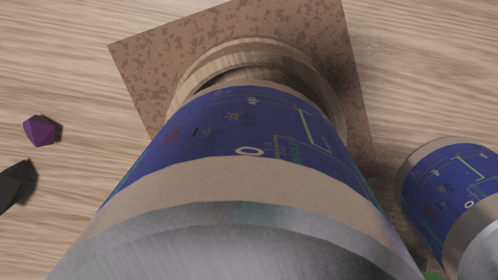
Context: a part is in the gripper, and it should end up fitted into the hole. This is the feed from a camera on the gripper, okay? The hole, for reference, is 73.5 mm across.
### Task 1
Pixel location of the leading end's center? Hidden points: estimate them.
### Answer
[249, 169]

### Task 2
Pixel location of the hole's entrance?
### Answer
[255, 144]

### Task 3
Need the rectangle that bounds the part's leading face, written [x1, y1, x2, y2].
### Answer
[162, 84, 335, 242]

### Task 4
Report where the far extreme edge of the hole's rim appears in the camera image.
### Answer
[258, 211]

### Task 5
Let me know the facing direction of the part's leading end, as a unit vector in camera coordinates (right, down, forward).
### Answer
[0.02, -0.35, 0.94]

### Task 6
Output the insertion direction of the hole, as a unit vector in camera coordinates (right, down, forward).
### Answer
[-0.01, -0.38, 0.93]

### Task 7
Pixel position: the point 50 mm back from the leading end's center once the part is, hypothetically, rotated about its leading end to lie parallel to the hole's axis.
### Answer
[251, 268]

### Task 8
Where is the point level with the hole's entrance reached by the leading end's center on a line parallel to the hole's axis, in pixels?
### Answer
[248, 127]

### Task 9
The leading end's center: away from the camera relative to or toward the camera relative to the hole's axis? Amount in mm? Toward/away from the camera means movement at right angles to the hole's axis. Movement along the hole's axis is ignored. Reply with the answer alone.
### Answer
Toward, 9 mm

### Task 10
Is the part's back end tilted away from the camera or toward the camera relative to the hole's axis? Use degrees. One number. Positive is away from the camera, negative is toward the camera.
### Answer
-1.9

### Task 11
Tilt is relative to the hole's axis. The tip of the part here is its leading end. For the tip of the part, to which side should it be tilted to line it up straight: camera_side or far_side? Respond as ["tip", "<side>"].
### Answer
["tip", "camera_side"]
